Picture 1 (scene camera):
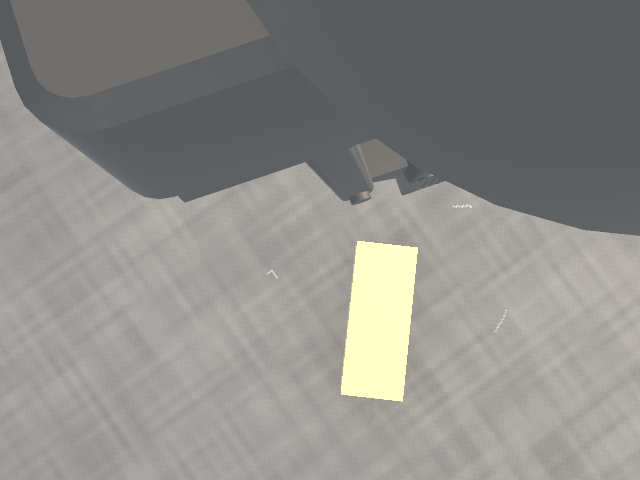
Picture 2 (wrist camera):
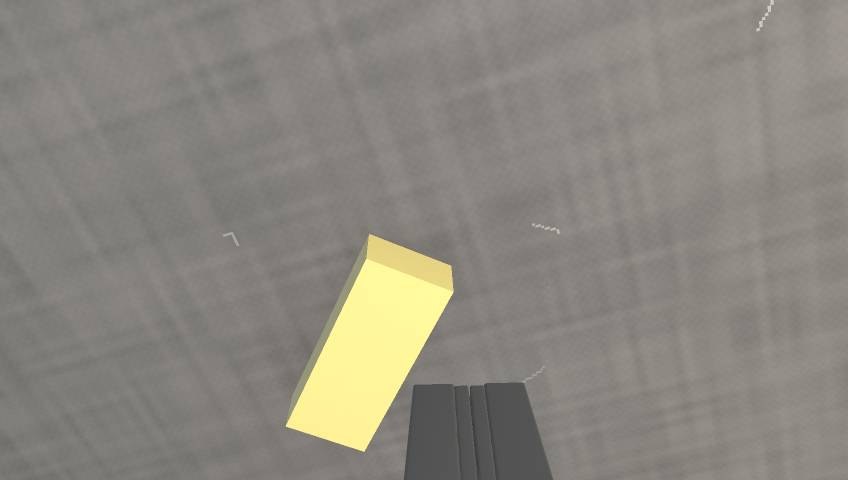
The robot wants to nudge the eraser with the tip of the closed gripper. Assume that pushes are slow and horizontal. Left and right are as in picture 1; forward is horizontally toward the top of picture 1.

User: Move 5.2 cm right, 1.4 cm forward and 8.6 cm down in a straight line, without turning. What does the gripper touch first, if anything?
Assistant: The table
